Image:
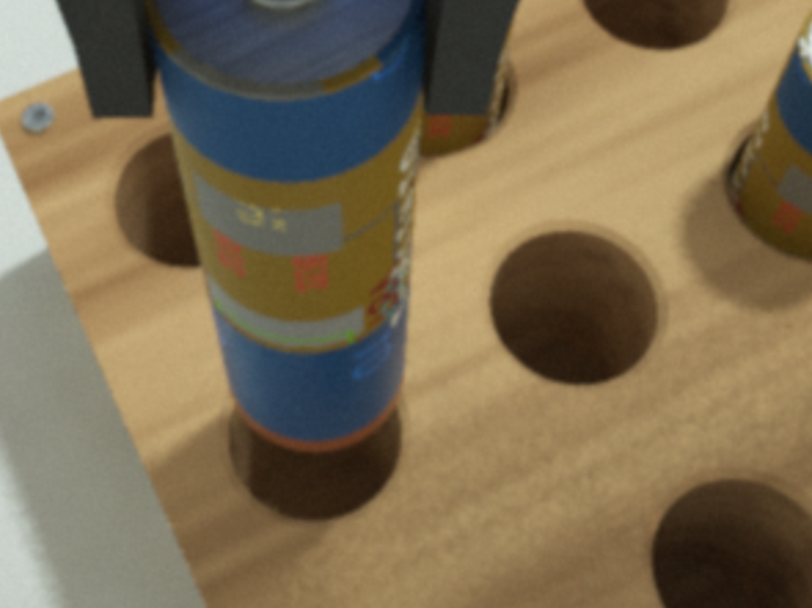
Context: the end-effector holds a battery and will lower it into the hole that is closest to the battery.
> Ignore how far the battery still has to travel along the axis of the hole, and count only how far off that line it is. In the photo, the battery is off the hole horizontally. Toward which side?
The right side
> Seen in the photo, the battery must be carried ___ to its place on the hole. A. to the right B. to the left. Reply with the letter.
B
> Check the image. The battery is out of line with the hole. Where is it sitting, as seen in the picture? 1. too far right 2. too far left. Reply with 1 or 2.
1
